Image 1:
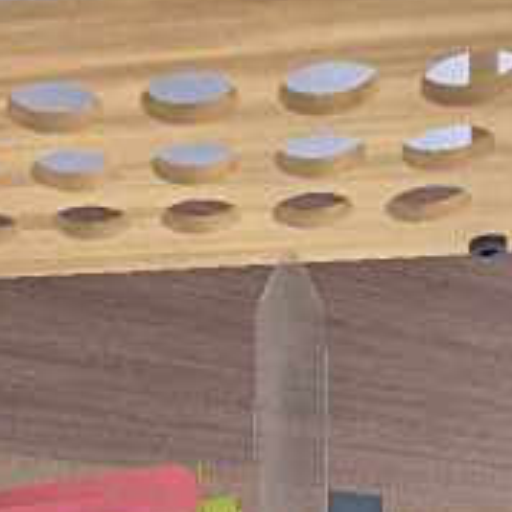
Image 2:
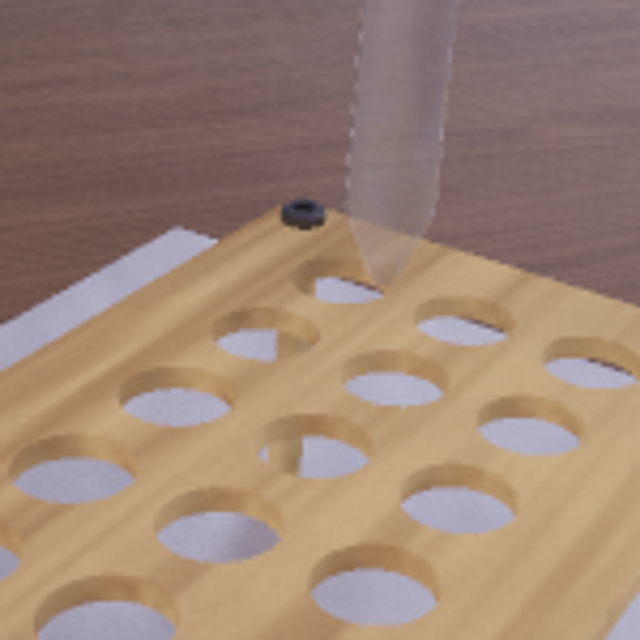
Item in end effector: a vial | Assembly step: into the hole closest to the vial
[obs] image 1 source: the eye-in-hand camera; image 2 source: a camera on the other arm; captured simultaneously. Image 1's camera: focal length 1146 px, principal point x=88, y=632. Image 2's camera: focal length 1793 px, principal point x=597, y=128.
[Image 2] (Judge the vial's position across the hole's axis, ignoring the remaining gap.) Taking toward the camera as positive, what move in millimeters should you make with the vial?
-3.9 mm
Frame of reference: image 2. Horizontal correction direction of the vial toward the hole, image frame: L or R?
R
